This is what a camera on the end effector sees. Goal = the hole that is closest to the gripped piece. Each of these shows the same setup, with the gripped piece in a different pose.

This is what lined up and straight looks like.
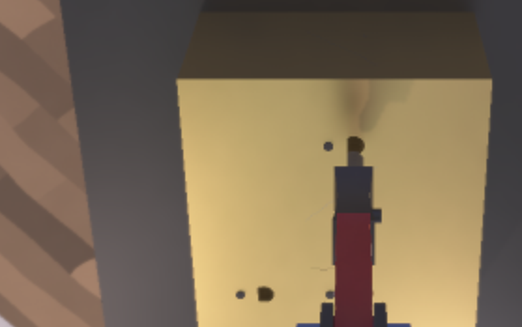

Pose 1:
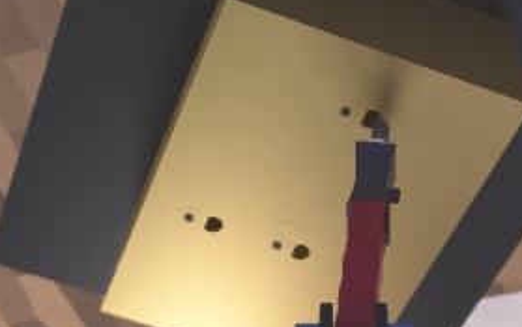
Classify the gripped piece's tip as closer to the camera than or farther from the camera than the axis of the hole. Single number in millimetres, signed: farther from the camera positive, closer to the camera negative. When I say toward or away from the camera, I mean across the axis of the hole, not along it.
+0.6
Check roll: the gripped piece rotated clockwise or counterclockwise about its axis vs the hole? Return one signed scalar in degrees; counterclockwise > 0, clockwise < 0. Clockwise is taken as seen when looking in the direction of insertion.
+22
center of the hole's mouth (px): [370, 119]
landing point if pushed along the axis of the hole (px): [379, 122]
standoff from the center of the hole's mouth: 1.5 mm

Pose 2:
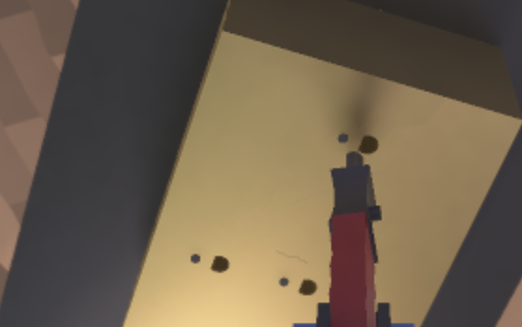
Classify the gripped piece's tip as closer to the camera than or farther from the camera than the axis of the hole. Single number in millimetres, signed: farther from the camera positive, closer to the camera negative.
+1.5
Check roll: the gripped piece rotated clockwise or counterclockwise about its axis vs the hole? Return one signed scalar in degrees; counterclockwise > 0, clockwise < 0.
+27
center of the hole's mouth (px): [367, 144]
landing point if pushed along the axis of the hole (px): [353, 151]
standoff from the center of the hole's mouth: 2.7 mm

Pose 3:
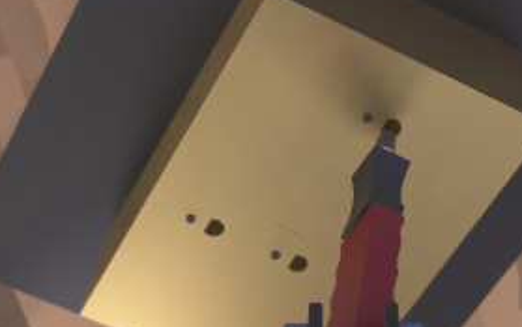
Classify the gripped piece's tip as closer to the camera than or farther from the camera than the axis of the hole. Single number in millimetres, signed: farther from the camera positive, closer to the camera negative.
+0.4
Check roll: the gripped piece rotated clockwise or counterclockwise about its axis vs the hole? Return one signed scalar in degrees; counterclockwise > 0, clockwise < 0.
+2
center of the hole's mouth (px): [390, 128]
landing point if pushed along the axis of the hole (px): [385, 129]
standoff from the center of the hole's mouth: 2.3 mm

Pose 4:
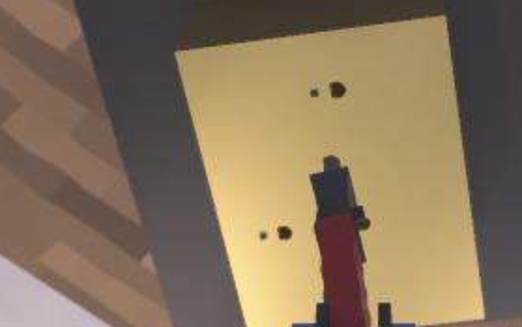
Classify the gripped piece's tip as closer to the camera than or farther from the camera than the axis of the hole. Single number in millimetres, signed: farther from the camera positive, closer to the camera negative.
-2.8
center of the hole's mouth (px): [336, 90]
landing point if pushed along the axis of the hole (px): [333, 79]
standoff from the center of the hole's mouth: 30.0 mm

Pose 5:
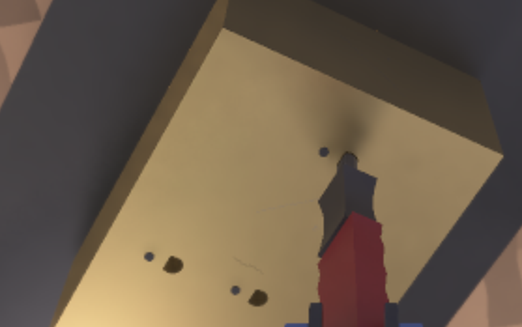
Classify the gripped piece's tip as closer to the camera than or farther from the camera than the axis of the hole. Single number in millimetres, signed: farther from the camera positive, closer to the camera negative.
0.0
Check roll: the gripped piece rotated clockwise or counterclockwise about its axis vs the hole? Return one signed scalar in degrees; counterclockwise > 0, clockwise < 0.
0
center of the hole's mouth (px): [346, 161]
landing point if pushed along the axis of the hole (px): [346, 161]
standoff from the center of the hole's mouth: 0.2 mm
